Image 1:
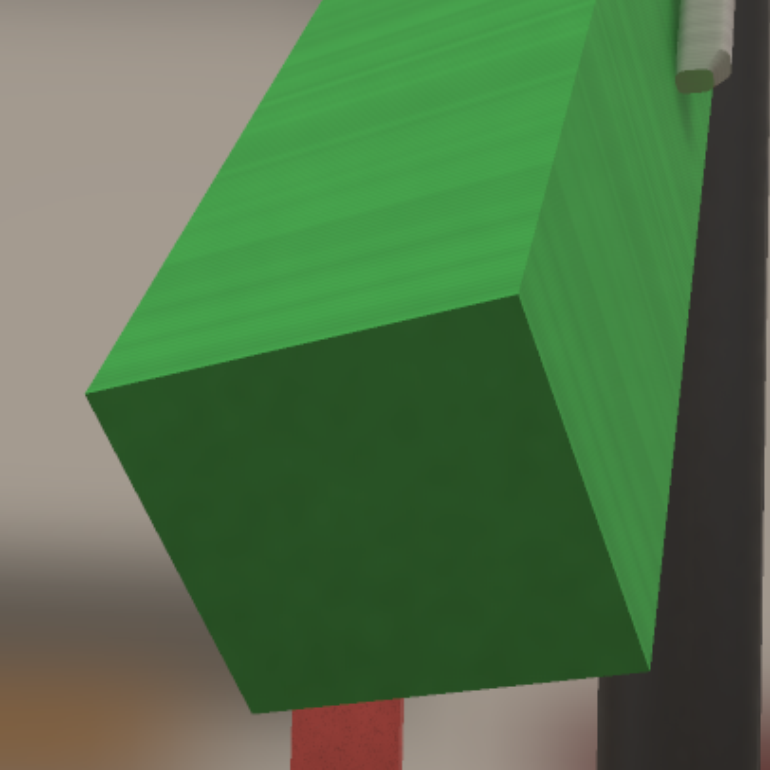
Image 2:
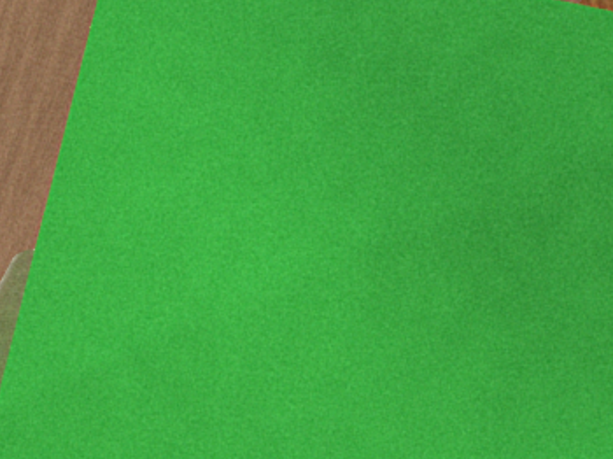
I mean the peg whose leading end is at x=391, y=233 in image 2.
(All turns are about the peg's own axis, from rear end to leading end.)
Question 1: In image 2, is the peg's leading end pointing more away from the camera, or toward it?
away

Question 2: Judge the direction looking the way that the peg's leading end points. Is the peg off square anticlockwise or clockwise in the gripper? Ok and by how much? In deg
11.8° clockwise

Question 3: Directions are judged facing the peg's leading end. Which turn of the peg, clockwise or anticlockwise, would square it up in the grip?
clockwise

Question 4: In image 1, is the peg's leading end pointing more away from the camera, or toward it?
toward

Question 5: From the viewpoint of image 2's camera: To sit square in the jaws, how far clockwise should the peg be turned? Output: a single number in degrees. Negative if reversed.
-11.8

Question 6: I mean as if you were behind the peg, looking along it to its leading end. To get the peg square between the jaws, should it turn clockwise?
no
